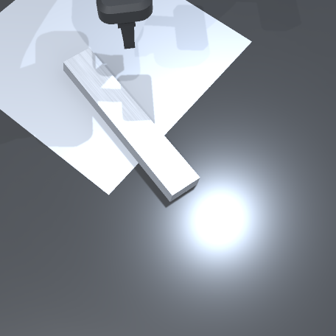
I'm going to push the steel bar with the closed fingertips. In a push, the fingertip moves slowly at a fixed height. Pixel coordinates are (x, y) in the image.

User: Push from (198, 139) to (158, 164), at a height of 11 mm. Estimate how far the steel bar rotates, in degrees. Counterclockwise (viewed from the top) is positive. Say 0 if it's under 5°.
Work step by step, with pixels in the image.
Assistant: In the image, it goes mostly left.
The center of mass is at (127, 120).
The push's line passes below the center of mass.
Pushing left, below the center of mass, turns it clockwise.
Answer: -17
